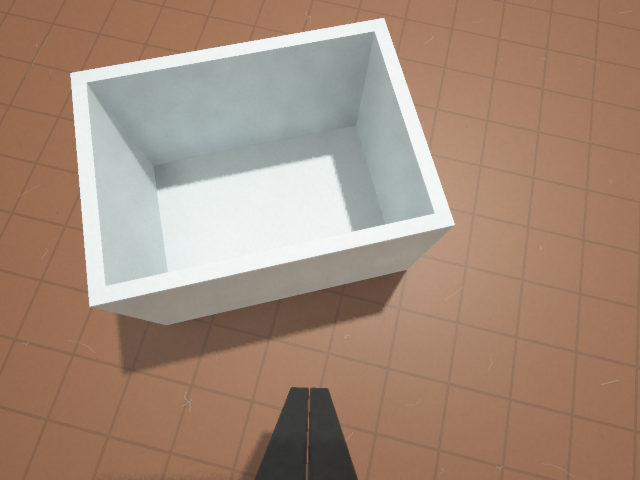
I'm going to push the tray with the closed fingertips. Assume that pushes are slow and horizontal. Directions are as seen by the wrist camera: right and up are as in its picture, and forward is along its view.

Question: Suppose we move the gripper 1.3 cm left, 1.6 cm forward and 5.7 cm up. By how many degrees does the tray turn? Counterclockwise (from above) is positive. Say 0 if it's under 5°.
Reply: 0

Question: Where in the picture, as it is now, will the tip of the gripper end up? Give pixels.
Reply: [262, 168]

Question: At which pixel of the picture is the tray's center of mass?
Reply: [266, 192]

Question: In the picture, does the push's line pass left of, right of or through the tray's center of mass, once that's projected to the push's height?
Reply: Through it

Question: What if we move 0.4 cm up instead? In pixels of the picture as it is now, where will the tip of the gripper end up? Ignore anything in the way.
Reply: [309, 382]

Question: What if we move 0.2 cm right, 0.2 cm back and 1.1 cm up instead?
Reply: [316, 356]

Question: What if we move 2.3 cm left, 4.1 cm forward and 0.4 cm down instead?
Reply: [243, 365]

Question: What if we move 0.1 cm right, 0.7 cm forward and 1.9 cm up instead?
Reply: [313, 313]

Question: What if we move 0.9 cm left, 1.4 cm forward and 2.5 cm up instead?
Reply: [275, 287]

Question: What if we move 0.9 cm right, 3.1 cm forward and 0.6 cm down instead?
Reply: [341, 380]
